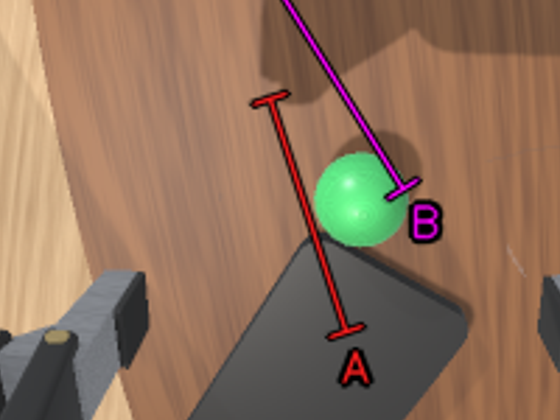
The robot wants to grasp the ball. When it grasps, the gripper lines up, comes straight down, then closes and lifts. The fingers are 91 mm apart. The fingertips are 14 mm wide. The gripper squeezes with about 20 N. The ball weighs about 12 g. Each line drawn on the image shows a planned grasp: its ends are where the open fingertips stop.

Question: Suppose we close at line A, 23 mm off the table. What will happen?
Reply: It slips out as the fingers close.
